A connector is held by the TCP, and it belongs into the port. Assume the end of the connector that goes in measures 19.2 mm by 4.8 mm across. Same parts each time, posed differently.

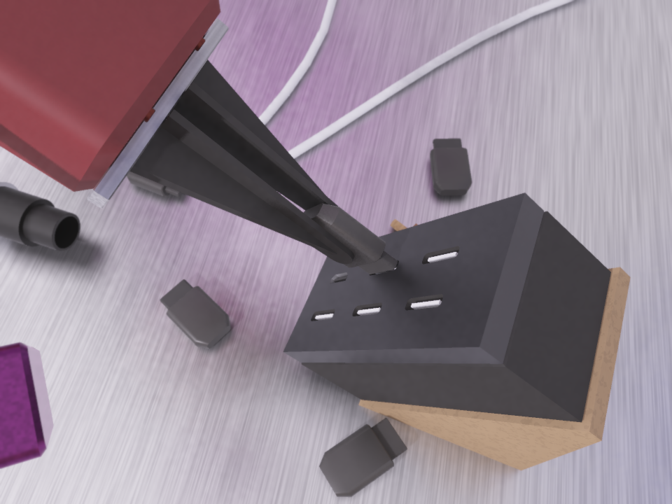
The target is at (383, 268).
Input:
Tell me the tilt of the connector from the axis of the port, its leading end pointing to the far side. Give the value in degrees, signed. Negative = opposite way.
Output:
0

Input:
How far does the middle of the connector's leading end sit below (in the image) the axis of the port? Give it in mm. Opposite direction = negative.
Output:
0.0

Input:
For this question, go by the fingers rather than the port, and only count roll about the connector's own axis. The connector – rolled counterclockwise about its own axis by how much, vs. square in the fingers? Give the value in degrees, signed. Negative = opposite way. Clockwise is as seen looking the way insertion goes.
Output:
0

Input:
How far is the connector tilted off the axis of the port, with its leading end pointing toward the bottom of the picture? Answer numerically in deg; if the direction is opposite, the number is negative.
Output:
0

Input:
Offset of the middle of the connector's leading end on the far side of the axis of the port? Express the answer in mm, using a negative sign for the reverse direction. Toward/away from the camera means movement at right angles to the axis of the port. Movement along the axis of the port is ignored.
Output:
0.0
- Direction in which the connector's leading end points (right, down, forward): [0.75, 0.54, 0.39]

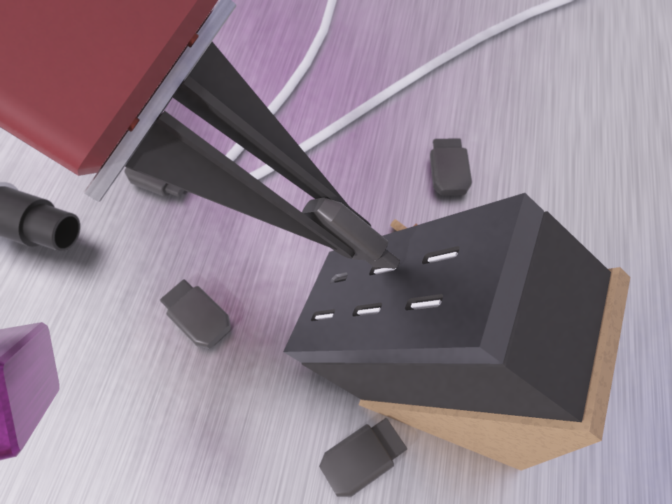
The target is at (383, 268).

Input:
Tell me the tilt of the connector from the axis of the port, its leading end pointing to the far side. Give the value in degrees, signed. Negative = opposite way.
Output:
-1

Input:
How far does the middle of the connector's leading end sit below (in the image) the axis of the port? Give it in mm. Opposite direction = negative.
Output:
-2.4

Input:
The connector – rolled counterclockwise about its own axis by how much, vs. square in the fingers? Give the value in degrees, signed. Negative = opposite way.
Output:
4

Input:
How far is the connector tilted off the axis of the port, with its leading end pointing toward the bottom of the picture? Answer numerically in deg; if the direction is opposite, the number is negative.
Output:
1

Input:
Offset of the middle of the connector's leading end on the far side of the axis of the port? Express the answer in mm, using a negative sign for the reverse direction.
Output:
-4.7
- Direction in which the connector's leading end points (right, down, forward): [0.73, 0.56, 0.38]

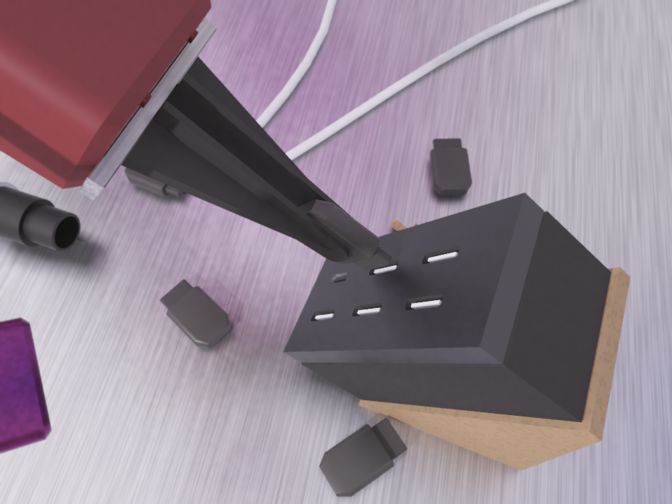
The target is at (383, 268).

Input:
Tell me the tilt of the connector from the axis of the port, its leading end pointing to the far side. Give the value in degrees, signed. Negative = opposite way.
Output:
0

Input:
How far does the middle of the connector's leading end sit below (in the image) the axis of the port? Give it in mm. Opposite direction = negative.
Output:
0.0

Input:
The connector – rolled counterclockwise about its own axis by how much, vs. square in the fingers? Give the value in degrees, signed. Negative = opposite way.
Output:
-7

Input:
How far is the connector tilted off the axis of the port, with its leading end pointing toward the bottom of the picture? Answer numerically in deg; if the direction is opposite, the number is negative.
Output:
0

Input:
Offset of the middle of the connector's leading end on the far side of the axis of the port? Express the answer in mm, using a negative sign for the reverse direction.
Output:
0.0
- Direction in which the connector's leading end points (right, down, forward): [0.75, 0.53, 0.40]

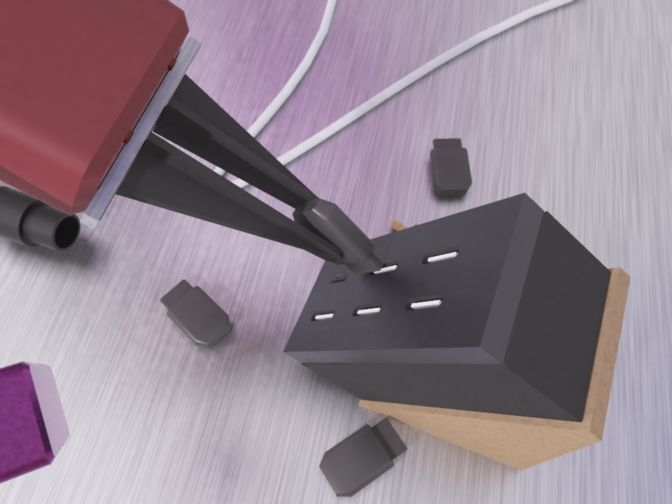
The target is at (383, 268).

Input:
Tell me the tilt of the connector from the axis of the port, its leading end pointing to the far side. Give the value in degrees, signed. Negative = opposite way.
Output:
2

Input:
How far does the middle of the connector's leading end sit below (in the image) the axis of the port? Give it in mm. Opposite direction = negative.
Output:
4.4

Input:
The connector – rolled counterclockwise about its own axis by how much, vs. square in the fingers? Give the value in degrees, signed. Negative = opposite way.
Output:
-1

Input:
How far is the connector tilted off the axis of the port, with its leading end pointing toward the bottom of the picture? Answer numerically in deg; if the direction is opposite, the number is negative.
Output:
8

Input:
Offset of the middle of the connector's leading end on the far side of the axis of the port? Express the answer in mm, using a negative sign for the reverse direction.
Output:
8.5
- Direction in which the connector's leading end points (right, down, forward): [0.65, 0.63, 0.42]

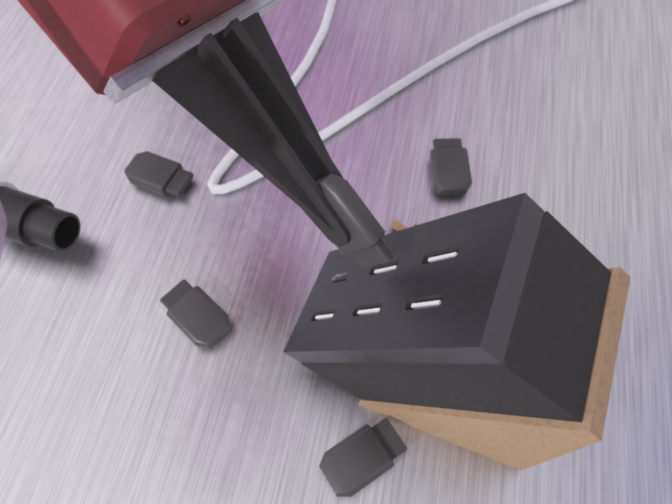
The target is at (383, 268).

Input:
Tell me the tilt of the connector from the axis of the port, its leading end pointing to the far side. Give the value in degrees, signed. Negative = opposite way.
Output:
-9

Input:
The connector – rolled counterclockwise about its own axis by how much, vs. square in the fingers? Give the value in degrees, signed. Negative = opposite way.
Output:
0

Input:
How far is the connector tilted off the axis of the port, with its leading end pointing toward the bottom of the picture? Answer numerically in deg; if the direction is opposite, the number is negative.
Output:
15

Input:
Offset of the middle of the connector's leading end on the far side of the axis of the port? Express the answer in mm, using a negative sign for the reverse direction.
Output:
-8.5
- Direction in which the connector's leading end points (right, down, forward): [0.60, 0.76, 0.24]

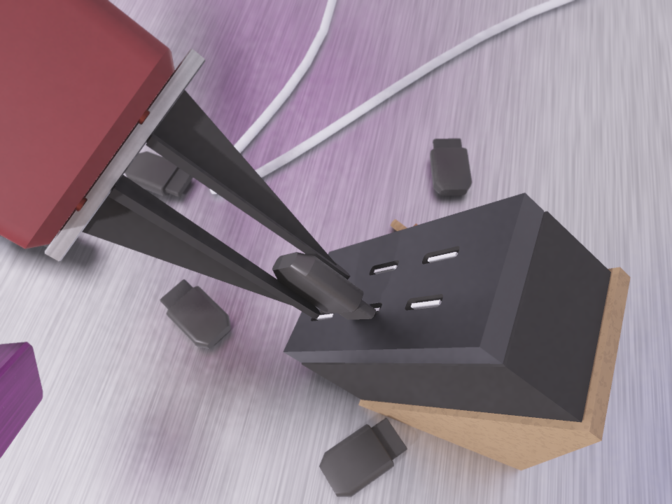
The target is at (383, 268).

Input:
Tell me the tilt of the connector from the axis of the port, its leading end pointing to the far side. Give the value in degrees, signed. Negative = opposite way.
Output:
1

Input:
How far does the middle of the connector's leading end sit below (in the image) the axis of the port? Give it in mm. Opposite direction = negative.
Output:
22.4

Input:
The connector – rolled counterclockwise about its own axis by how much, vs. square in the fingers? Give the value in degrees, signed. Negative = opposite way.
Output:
31

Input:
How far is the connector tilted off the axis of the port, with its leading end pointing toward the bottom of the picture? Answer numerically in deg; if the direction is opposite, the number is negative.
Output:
1

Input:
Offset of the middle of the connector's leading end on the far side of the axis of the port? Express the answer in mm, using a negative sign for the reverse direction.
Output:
-10.0
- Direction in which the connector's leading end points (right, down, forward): [0.73, 0.54, 0.42]

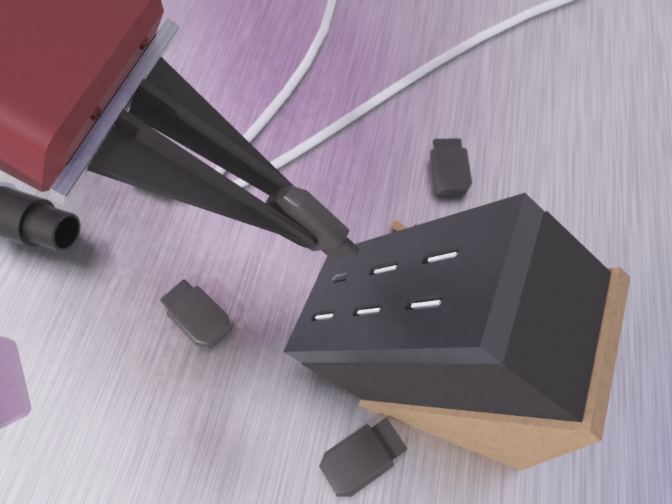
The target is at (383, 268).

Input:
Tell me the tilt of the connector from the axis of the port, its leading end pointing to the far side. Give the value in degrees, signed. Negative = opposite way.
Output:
3

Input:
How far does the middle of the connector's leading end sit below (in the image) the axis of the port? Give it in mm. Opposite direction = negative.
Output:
5.1

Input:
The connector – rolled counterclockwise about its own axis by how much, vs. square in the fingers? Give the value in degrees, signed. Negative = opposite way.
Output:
0

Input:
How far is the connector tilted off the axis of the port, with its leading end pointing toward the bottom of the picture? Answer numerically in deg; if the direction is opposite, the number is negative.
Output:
5

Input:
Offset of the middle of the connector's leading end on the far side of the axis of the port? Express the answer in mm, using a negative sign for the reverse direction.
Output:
13.2
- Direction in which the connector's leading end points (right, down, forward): [0.67, 0.59, 0.44]
